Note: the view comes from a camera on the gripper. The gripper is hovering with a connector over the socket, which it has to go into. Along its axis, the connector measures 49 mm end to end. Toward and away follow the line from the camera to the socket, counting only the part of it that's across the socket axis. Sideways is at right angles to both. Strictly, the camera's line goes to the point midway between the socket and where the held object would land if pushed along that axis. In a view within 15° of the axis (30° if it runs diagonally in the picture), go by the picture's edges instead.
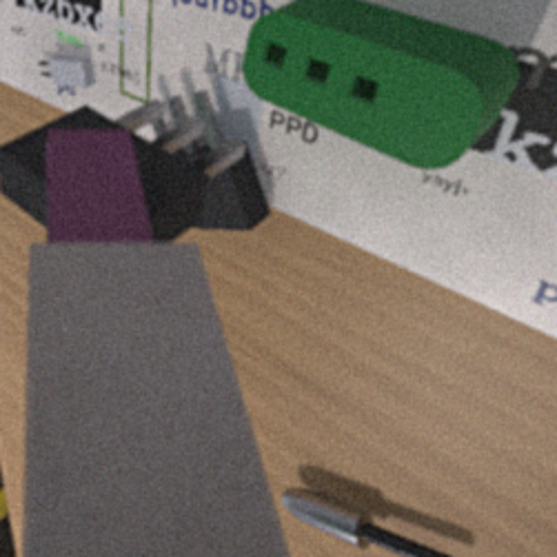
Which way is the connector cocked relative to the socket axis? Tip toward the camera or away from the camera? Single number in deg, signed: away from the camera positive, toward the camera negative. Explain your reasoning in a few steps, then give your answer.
Tip at (197, 125)
20 mm back along its center line: (144, 156)
If it were straight, that would be at (144, 156)
The difference has a component of 0.0 px away from the camera
At about 2.78 px/mm, that's 0.0 / 2.78 = 0.0 mm
Its rear end leans asin(0.0 / 20) = 0° that way
Answer: 0
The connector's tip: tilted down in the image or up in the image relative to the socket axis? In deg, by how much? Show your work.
Tip at (197, 125)
20 mm back along its center line: (144, 156)
If it were straight, that would be at (144, 156)
The difference has a component of 0.0 px up in the image
At about 4.29 px/mm, that's 0.0 / 4.29 = 0.0 mm
Its rear end leans asin(0.0 / 20) = 0° that way
Answer: 0 deg
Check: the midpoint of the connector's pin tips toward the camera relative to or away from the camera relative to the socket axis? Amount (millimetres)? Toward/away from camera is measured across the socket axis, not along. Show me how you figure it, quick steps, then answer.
Tip at (197, 125), socket at (316, 71)
Gap along the axis ≈ 27.6 mm
Pushed straight in, it lands at (258, 89)
Its miss has a component of 58.2 px away from the camera
Scale that way ≈ 3.31 px/mm
Offset = 58.2 / 3.31 = 17.6 mm
Answer: 17.6 mm away
